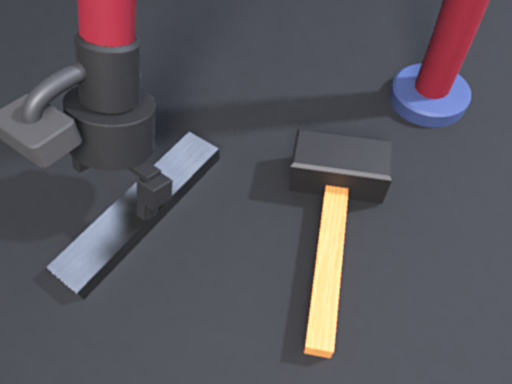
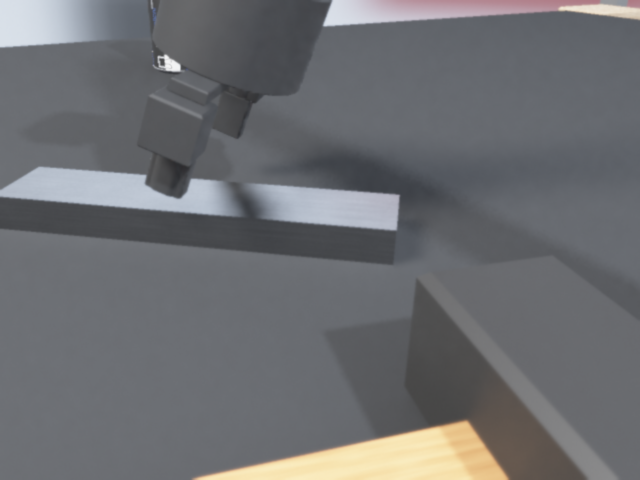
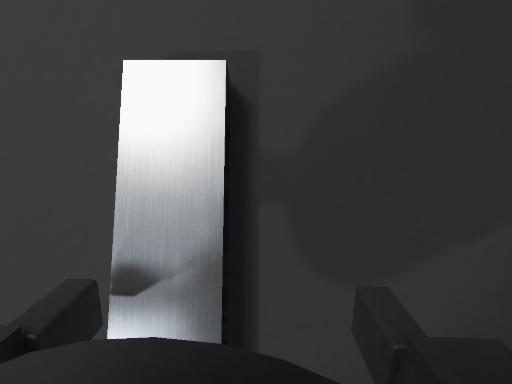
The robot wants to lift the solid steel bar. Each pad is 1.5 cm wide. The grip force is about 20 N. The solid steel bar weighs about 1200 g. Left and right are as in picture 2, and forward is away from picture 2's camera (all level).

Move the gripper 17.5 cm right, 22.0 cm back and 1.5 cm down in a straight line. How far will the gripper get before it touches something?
About 12.9 cm
